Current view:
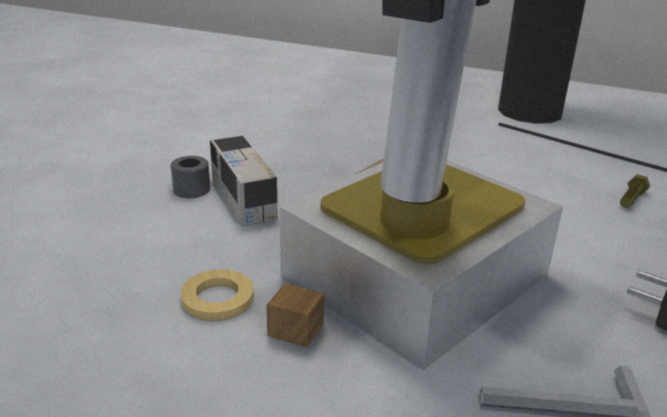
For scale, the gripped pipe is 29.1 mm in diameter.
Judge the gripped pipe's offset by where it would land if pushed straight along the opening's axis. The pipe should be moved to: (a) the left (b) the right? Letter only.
b
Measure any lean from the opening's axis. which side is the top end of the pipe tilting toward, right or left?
right
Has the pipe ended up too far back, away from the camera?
No
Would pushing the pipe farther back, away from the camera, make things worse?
No
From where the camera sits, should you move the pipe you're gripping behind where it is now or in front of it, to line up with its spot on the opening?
Behind
